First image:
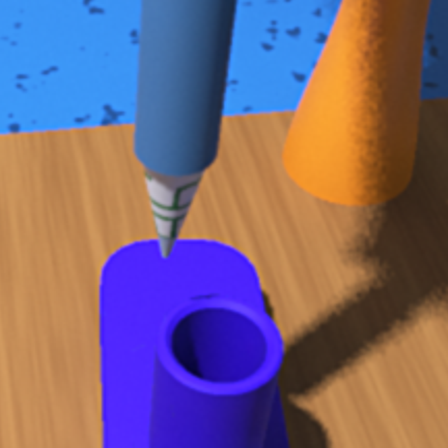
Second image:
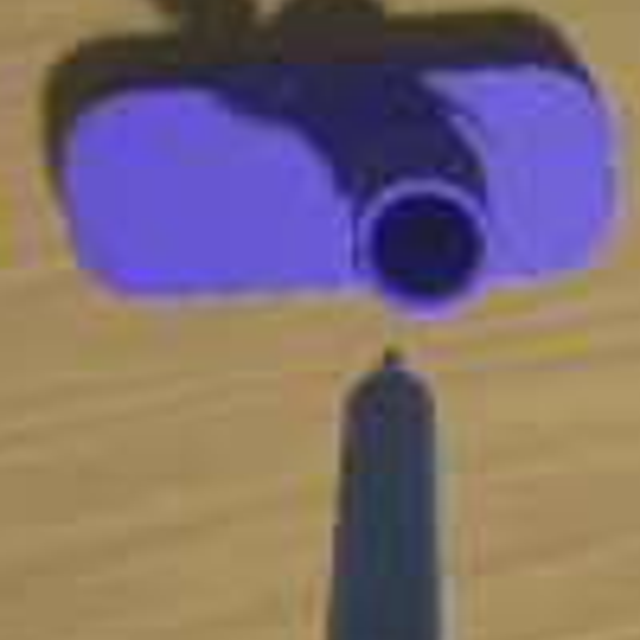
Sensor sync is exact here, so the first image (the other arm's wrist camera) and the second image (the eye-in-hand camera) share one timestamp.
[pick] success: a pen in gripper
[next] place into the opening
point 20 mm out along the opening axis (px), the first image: (236, 232)
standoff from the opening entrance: 11.7 mm
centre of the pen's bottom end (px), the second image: (391, 349)
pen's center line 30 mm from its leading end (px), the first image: (184, 52)
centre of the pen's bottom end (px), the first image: (165, 255)
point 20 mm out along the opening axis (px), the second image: (428, 312)
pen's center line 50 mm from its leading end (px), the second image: (385, 568)
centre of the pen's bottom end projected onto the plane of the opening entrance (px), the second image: (390, 310)

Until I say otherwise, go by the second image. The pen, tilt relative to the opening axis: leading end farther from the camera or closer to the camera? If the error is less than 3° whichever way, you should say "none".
none
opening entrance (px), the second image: (424, 247)

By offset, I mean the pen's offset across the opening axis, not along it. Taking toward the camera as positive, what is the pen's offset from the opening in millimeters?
-7.4 mm

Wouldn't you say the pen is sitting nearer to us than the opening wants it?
No

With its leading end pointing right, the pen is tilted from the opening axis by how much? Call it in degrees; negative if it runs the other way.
1
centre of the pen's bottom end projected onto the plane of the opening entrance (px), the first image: (160, 315)
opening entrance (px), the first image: (219, 340)
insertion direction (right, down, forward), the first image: [-0.01, 0.70, 0.71]

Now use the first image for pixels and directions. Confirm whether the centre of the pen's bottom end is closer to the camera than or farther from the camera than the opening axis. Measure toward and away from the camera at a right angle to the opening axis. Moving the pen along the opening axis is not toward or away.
farther

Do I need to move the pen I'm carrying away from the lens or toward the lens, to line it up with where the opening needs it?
I need to move it toward the lens.
